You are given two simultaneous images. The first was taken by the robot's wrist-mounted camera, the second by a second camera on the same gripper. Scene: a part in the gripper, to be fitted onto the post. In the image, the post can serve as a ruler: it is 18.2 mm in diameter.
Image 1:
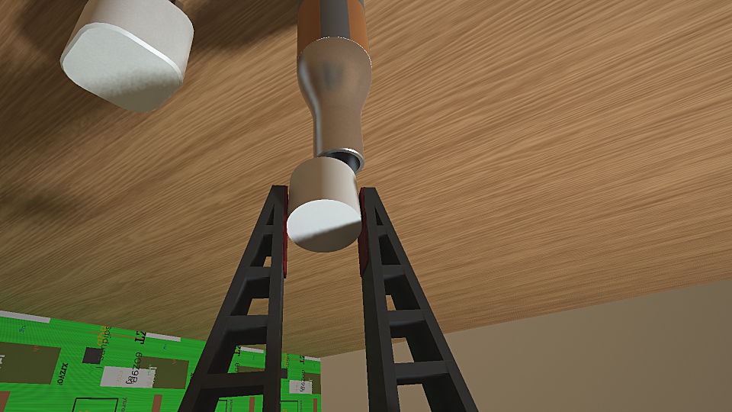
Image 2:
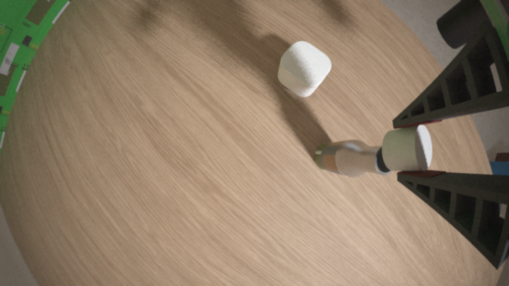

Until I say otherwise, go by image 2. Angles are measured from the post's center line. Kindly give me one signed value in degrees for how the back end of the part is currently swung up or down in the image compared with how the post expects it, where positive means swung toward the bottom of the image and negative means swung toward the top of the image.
-3°
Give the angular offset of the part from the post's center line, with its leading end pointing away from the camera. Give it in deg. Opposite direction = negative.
-17
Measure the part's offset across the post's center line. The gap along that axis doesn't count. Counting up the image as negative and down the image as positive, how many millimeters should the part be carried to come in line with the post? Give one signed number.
+5.6 mm
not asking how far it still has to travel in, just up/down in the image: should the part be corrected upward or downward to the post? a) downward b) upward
a
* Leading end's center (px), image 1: [323, 183]
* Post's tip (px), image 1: [339, 164]
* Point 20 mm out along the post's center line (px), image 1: [341, 214]
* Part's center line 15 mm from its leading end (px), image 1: [324, 213]
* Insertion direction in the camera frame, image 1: [-0.08, -0.86, 0.50]
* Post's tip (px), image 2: [386, 160]
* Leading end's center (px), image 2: [392, 150]
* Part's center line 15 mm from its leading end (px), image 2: [414, 148]
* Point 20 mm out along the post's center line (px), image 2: [407, 161]
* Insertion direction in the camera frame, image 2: [0.05, 0.04, 1.00]
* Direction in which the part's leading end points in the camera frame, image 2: [-0.25, 0.09, 0.96]
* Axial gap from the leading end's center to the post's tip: 7.9 mm
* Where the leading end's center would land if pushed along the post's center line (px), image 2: [385, 150]
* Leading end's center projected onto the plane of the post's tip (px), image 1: [323, 164]
